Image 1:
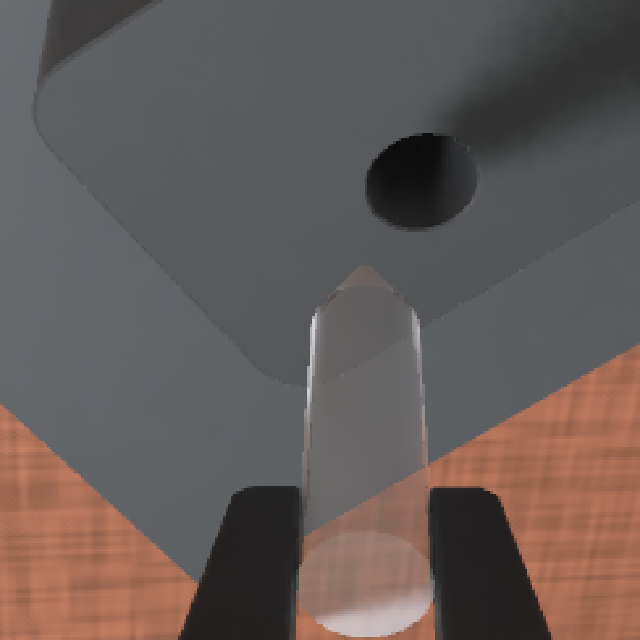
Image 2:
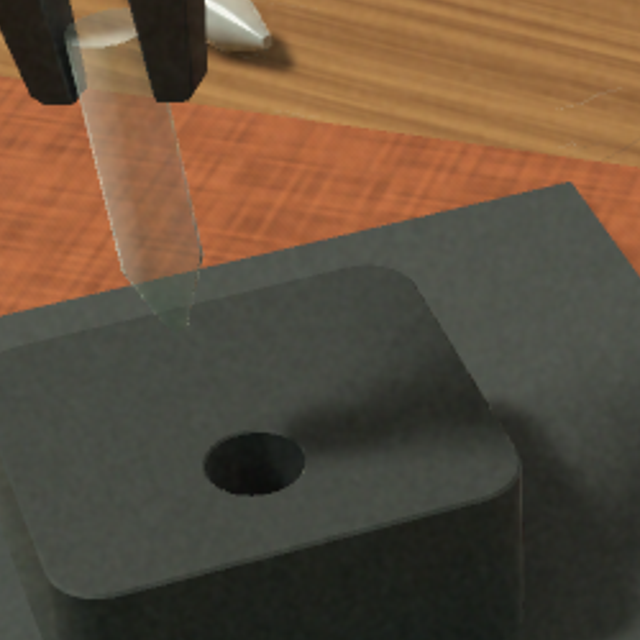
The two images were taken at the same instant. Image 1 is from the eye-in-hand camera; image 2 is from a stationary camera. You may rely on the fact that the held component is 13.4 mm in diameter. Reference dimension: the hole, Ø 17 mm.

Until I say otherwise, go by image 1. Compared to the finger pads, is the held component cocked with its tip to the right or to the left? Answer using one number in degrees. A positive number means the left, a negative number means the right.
0
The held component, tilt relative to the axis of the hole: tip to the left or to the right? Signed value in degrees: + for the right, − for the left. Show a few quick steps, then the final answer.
Tip at (365, 275)
50 mm back along its center line: (365, 565)
If it were straight, that would be at (430, 589)
The difference has a component of 56.2 px to the left
At about 10.21 px/mm, that's 56.2 / 10.21 = 5.5 mm
Its rear end leans asin(5.5 / 50) = 6° that way, so its tip points to the right
Answer: 6
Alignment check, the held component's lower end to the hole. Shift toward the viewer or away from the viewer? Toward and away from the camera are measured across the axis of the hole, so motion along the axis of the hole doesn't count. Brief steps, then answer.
Image 1: tip at (365, 275), hole at (423, 183)
Image 2: tip at (177, 325), hole at (254, 462)
Let g be the gap along the axis, d the offset away from image 1's camera, and s the offset to the right in image 1
s ≈ -11.0 mm
In image 1 it looks 9.4 mm out along the axis: 0.58 g + 0.82 d + 0.04 s = 9.4
In image 2 it looks 23.3 mm out along the axis: 0.78 g - 0.62 d - 0.08 s = 23.3
Solving: g = 24.5 mm, d = -5.3 mm
Answer: Away
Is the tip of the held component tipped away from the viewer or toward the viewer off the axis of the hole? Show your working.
Tip at (365, 275)
50 mm back along its center line: (365, 565)
If it were straight, that would be at (430, 589)
The difference has a component of 34.6 px toward the viewer
At about 7.17 px/mm, that's 34.6 / 7.17 = 4.8 mm
Its rear end leans asin(4.8 / 50) = 6° that way, so its tip points away from the viewer
Answer: Away
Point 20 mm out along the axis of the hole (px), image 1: (447, 265)
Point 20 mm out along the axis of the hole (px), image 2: (244, 366)
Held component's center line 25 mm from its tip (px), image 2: (145, 189)
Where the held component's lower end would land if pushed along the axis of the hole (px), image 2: (192, 443)
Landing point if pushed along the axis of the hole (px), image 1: (343, 173)
